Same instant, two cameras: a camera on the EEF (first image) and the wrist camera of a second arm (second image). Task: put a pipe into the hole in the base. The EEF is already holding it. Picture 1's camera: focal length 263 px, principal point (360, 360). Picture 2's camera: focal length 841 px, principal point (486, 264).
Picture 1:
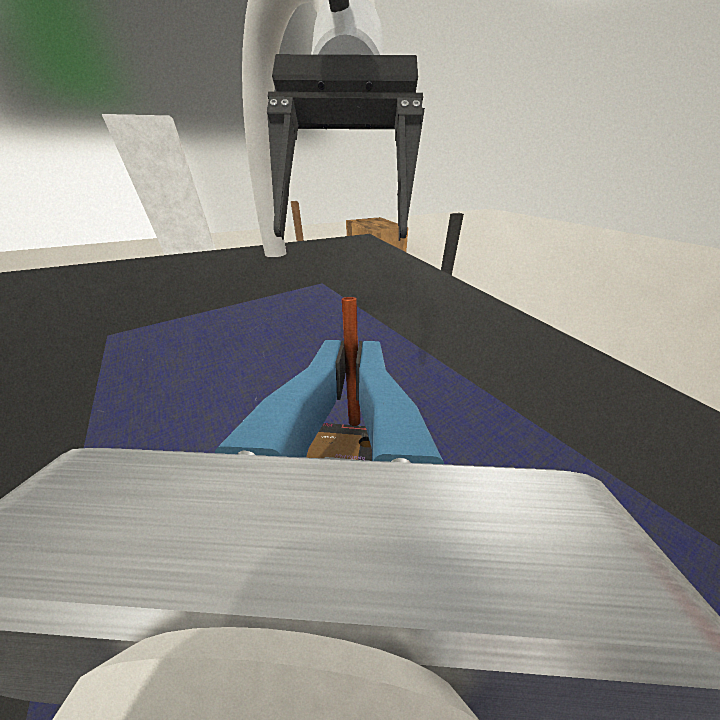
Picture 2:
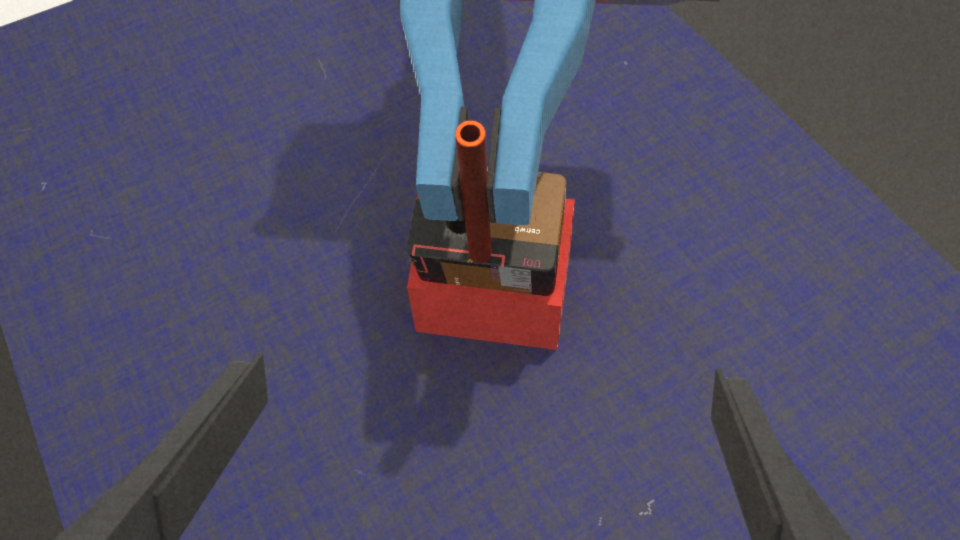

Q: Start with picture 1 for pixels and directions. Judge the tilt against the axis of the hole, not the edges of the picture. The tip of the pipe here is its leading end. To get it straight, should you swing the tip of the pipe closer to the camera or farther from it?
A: closer

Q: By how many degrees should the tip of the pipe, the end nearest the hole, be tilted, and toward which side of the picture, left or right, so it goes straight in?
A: 2° to the left

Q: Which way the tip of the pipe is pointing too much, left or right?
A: It points too much to the right.

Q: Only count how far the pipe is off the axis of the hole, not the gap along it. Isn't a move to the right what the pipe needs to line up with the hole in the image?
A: Yes

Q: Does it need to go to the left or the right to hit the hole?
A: right

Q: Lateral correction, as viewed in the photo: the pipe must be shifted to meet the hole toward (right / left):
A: Right

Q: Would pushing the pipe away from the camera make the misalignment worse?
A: Yes
